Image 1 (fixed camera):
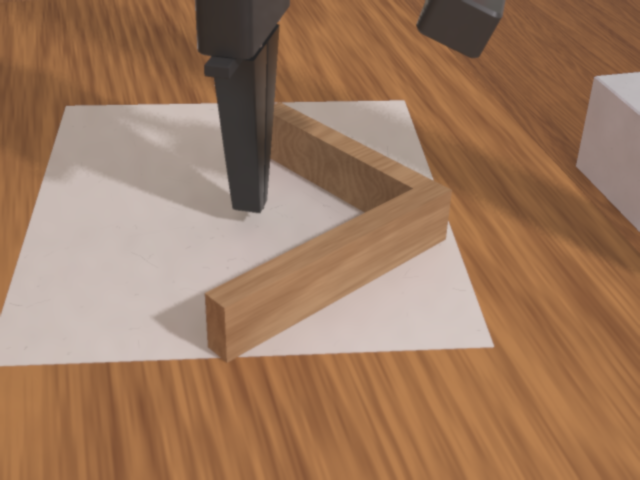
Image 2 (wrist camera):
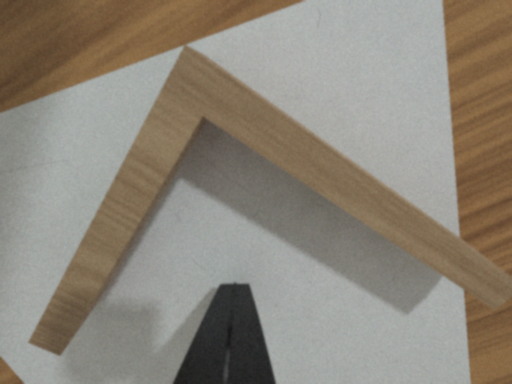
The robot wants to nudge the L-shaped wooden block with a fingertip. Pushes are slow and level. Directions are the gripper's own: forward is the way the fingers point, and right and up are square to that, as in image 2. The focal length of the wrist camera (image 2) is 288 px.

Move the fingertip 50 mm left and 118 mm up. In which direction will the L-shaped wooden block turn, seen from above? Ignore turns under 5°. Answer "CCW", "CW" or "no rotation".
CW

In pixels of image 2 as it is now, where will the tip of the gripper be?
(76, 14)

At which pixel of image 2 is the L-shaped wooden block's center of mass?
(245, 204)
